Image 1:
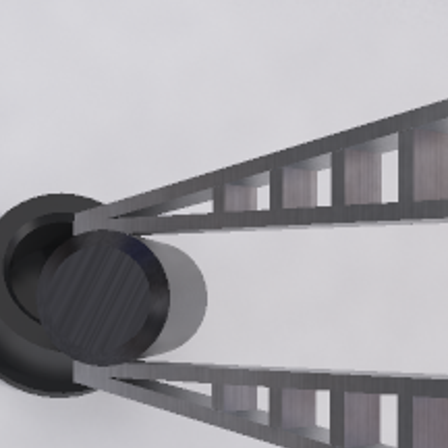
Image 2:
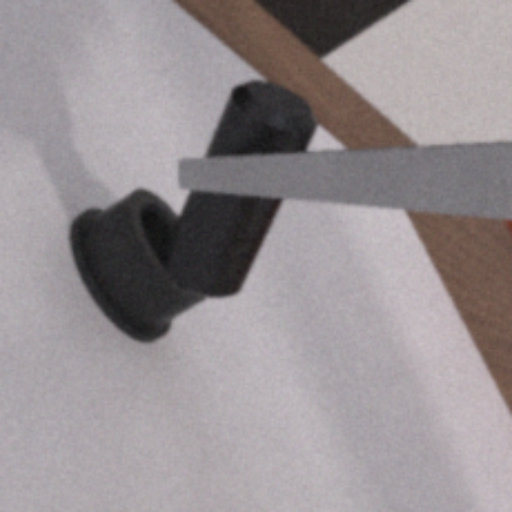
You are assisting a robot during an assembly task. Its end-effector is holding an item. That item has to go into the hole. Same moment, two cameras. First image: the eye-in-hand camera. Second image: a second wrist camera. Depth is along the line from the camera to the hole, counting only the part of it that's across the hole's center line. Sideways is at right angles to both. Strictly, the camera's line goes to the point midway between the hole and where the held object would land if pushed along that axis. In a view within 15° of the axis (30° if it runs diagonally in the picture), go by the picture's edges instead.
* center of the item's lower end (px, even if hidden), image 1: (153,298)
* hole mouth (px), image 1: (68,271)
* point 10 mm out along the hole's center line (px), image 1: (80,240)
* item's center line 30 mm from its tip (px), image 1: (114,298)
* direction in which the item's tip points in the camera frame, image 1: [0.19, -0.01, 0.98]
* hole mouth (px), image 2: (170,244)
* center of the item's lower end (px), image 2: (199,278)
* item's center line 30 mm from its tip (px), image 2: (258,144)
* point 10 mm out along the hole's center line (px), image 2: (211,219)
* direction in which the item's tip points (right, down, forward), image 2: [-0.37, 0.82, 0.43]
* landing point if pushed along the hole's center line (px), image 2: (177,291)
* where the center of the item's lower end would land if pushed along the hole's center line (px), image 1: (146,312)
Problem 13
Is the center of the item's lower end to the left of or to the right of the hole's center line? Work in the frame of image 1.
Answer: right
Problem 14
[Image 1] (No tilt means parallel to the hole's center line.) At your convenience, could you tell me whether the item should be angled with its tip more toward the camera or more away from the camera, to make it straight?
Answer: Toward
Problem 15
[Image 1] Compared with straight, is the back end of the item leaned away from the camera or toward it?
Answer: Toward the camera
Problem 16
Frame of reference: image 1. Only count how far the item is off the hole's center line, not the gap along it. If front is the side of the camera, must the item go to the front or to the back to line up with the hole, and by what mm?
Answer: To the back, 1 mm.
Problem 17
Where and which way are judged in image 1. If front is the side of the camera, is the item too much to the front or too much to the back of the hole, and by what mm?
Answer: Too much to the front, 1 mm.
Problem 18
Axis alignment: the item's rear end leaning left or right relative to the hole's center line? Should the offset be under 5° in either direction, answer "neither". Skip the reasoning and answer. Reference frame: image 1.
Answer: left
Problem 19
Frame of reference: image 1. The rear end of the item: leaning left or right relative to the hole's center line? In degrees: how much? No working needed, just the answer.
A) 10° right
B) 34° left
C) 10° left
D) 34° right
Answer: C
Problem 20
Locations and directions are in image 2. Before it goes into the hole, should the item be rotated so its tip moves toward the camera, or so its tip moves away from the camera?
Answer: It should be rotated so its tip moves toward the camera.
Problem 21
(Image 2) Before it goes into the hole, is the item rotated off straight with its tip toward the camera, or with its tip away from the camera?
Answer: It's rotated with its tip away from the camera.
